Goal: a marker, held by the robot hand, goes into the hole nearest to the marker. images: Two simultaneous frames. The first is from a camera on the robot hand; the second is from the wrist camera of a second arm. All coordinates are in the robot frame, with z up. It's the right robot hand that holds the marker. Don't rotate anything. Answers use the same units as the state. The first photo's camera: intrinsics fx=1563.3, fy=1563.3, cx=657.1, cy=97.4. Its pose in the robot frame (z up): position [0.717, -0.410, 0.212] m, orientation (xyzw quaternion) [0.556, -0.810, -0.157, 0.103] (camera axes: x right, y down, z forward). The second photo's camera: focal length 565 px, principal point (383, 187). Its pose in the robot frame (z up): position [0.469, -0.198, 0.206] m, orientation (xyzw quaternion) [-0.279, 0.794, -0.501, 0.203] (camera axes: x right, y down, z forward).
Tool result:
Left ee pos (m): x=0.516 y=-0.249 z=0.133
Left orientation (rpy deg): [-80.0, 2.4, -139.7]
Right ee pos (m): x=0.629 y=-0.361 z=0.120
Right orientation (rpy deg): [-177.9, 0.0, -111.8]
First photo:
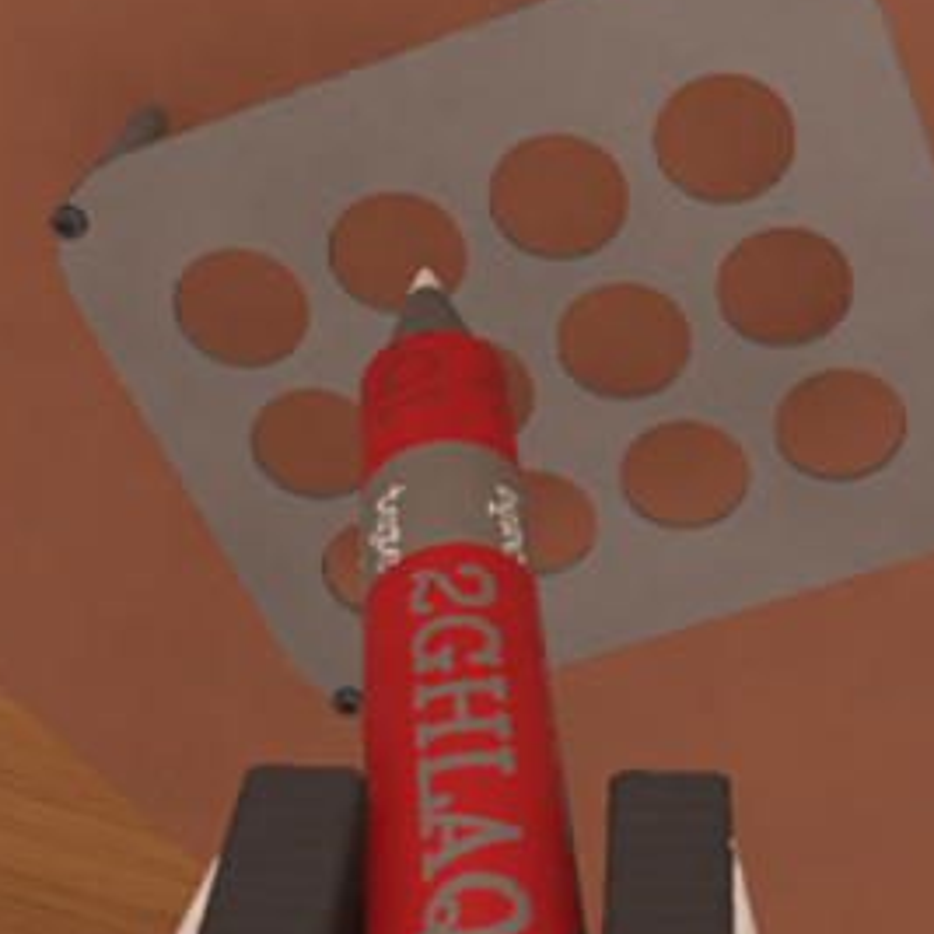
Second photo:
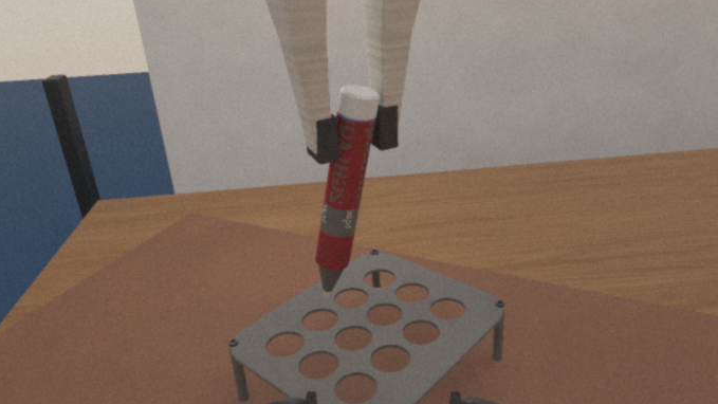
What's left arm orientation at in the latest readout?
[-80.0, 2.4, -139.7]

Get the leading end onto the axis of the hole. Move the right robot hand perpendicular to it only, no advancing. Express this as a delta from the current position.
x=0.000 y=0.005 z=0.000

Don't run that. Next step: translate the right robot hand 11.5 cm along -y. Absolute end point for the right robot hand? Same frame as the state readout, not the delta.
x=0.629 y=-0.476 z=0.120
